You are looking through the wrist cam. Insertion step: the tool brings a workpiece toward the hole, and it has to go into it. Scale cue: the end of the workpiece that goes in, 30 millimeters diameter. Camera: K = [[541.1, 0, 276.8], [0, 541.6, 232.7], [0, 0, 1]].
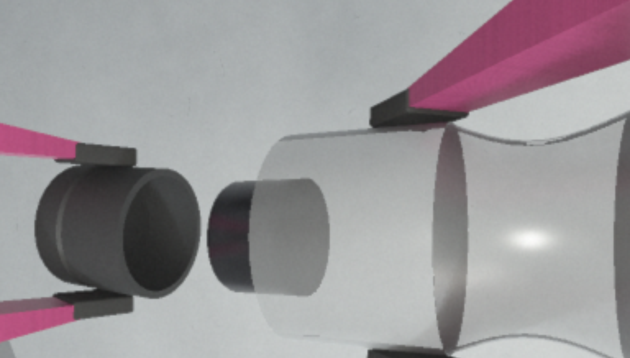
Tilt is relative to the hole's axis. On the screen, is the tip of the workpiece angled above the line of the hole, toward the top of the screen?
No
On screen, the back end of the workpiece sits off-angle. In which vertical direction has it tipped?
Up
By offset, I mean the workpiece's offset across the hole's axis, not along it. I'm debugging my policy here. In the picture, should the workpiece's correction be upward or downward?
Downward
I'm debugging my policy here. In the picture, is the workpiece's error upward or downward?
Upward
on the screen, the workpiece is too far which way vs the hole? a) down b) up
b
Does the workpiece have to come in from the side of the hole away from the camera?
Yes
